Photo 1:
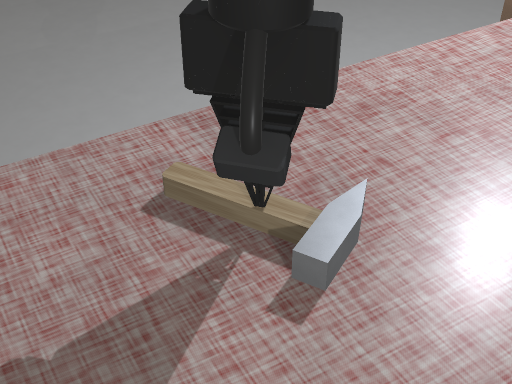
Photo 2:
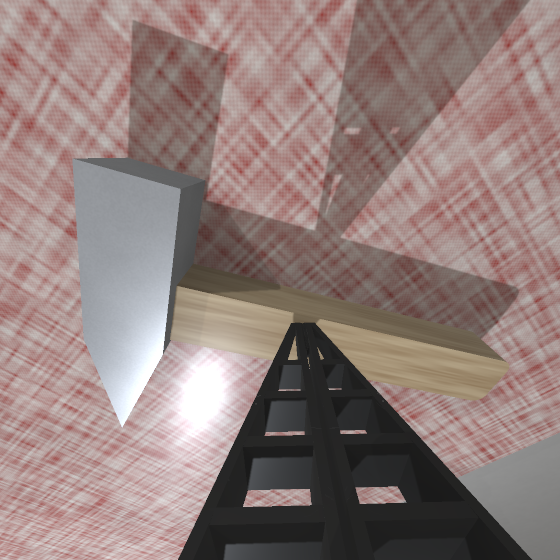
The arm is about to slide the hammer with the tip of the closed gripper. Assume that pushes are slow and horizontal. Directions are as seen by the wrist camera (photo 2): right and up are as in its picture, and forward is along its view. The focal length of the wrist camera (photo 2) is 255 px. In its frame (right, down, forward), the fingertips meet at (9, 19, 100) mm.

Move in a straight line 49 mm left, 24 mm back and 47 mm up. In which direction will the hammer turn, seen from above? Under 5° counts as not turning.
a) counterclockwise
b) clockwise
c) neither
a

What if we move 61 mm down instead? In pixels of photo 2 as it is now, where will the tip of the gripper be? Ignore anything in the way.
(302, 483)

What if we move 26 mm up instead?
(302, 259)

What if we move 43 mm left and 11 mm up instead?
(193, 298)

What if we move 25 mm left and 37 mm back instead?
(214, 355)

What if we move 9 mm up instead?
(302, 305)
